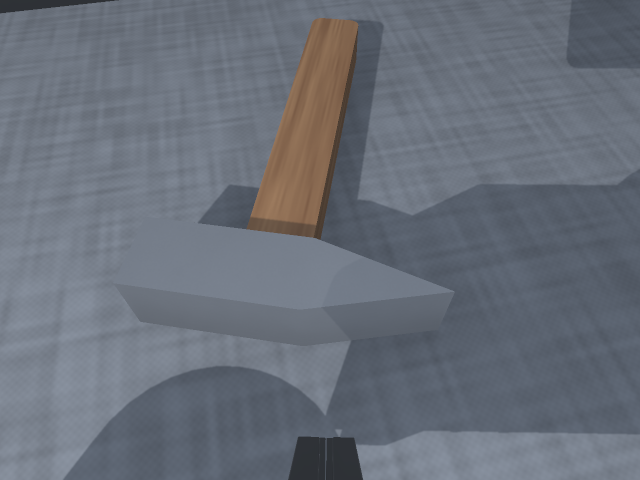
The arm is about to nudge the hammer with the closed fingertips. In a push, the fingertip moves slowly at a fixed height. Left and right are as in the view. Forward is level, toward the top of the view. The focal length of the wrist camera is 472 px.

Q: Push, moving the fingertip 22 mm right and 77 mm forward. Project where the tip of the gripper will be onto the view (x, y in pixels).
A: (382, 247)

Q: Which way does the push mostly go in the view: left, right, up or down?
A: up

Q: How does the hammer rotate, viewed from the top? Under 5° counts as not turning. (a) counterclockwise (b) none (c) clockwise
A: a

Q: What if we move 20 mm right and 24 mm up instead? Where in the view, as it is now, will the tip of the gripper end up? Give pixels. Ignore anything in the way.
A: (407, 450)

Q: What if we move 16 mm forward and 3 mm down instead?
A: (325, 416)
